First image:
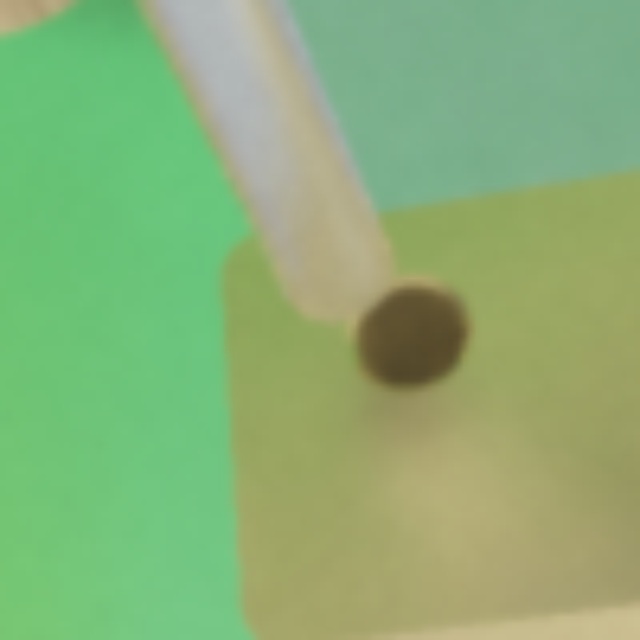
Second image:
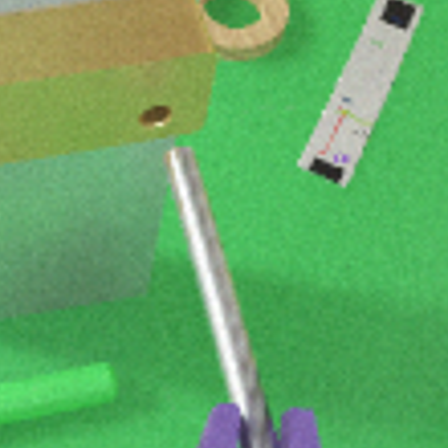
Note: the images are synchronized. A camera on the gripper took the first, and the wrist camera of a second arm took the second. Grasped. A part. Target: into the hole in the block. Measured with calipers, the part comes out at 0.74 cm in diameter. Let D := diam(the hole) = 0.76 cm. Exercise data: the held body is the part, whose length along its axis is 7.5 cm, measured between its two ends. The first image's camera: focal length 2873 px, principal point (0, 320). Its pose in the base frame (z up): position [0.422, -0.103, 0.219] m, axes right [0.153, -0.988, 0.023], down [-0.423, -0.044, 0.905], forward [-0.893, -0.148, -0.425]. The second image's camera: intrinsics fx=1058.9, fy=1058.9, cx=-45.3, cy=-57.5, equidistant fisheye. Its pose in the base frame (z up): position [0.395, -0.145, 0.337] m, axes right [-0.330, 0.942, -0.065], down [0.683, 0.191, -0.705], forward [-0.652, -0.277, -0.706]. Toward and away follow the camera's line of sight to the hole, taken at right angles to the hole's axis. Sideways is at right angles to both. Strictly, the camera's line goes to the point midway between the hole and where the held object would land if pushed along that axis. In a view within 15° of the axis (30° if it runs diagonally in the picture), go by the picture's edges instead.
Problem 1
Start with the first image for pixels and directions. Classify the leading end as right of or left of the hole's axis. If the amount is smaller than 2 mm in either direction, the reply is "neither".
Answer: left
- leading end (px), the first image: (337, 269)
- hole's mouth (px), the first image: (408, 333)
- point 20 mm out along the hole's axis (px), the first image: (348, 206)
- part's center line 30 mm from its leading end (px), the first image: (231, 43)
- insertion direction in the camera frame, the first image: [0.31, 0.40, 0.86]
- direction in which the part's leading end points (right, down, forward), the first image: [0.30, 0.41, 0.86]
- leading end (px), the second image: (178, 155)
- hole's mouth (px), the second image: (155, 116)
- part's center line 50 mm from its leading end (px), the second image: (236, 357)
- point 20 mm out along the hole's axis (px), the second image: (177, 189)
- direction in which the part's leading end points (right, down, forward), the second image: [-0.12, -0.70, 0.70]
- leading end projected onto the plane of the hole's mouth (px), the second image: (166, 115)
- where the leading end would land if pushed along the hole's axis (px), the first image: (371, 339)
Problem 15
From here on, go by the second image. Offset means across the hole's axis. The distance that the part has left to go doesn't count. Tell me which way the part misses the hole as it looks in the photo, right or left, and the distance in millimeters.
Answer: Right, 2.5 millimeters
